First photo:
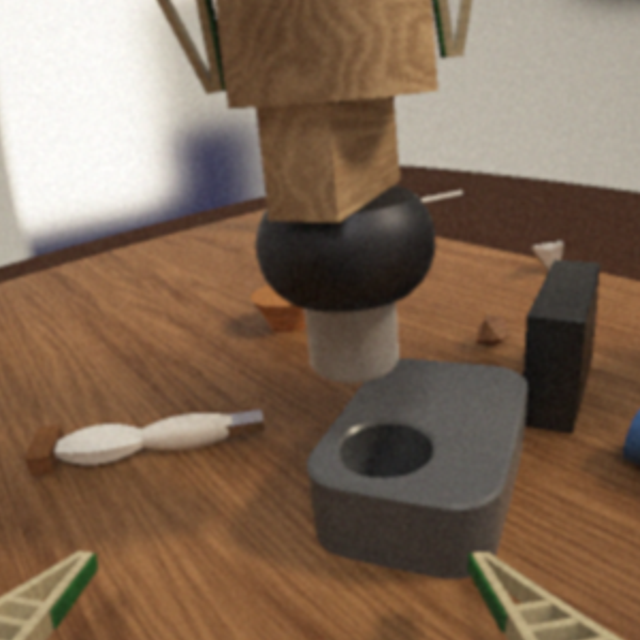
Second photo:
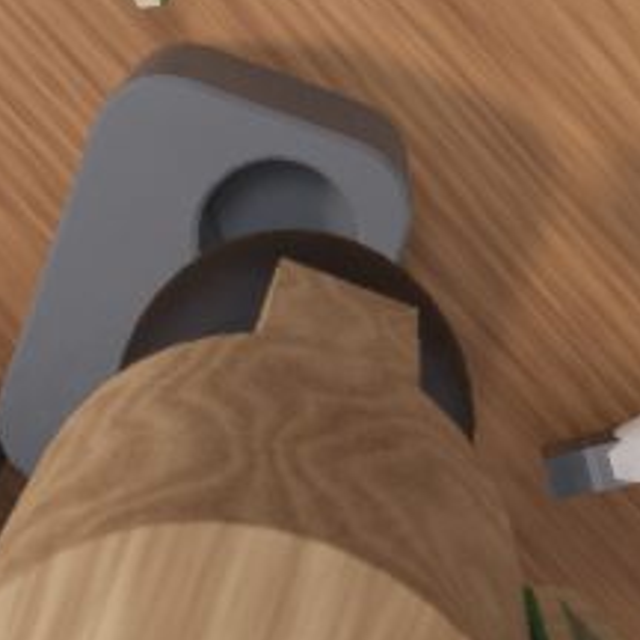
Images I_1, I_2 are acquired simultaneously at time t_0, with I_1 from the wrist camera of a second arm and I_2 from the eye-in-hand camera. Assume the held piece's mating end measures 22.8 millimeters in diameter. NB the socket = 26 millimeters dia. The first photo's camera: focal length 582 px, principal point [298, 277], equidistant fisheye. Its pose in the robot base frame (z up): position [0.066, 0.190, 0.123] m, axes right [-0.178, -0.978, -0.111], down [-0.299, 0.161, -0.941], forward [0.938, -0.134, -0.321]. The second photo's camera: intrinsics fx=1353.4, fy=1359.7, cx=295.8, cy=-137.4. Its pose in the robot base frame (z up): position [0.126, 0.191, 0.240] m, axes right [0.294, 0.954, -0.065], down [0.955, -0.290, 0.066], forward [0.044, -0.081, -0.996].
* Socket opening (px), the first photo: [386, 446]
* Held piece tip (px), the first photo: [354, 361]
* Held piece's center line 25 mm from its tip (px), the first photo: [347, 269]
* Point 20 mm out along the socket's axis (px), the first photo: [382, 384]
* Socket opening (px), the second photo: [276, 240]
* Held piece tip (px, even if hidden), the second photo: [310, 310]
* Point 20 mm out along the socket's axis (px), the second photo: [266, 287]
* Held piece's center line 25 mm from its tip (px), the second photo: [297, 388]
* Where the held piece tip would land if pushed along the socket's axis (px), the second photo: [320, 244]
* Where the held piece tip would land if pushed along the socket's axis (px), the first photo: [360, 447]
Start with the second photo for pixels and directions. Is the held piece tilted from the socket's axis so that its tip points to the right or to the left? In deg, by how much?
Right, 0.8°
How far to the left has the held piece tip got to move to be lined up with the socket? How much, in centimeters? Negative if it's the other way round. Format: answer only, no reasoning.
0.69
